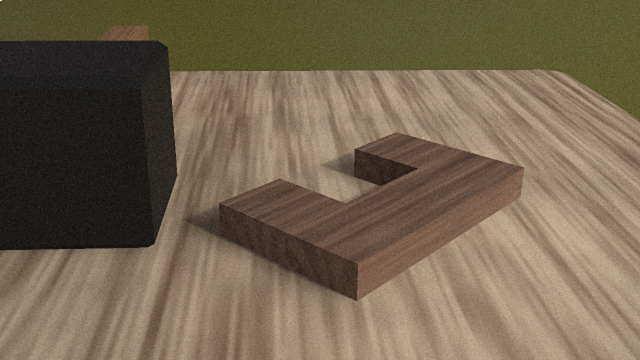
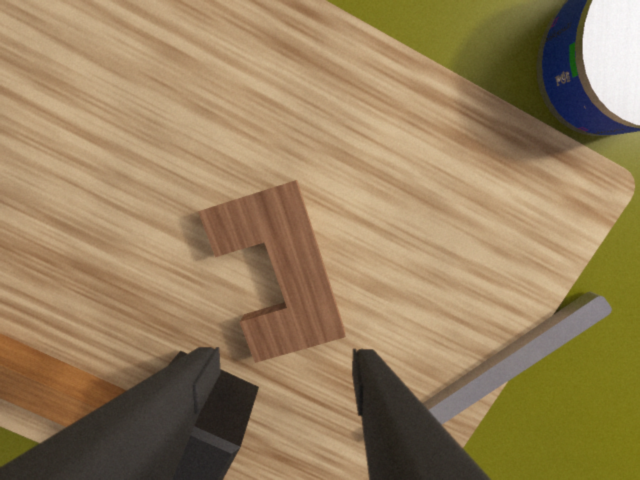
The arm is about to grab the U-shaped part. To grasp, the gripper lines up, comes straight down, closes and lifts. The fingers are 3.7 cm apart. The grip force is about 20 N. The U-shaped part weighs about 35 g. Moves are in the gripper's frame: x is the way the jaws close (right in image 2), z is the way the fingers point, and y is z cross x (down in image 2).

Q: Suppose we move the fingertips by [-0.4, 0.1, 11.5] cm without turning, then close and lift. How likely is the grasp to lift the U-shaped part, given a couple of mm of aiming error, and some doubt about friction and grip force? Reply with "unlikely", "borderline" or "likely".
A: borderline

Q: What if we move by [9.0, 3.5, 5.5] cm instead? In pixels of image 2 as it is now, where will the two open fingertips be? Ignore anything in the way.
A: [456, 369] and [537, 370]

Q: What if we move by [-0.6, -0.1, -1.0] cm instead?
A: [185, 374] and [332, 376]

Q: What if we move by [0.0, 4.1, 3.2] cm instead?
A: [249, 412] and [342, 413]

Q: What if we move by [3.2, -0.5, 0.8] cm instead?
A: [333, 332] and [456, 333]

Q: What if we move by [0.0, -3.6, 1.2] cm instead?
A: [227, 227] and [351, 228]

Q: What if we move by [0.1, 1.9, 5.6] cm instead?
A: [261, 332] and [342, 333]

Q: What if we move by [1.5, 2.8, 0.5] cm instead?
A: [277, 435] and [396, 437]
